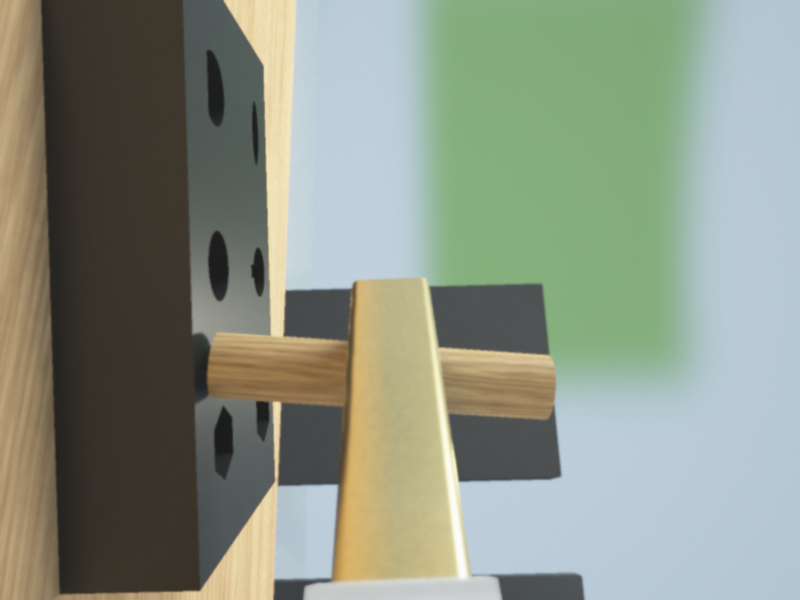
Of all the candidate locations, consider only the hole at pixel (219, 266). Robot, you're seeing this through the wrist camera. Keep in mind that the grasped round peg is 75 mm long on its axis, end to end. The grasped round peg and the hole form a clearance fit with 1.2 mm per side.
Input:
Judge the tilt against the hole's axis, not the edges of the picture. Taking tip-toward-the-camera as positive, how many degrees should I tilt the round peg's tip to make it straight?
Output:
-4 degrees
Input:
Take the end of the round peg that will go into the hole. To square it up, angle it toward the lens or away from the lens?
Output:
Away from the lens
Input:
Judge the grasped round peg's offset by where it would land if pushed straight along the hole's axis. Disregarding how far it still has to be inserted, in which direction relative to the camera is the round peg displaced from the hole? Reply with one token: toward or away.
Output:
toward
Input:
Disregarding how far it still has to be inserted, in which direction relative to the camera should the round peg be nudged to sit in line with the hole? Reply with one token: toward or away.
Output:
away
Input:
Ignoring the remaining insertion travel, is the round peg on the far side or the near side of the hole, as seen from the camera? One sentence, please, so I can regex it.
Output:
It is on the near side.
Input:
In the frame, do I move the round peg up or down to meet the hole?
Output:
up
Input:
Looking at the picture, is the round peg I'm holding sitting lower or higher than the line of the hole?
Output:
lower
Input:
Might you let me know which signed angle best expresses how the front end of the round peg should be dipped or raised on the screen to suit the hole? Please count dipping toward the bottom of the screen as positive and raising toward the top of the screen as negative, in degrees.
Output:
+6°
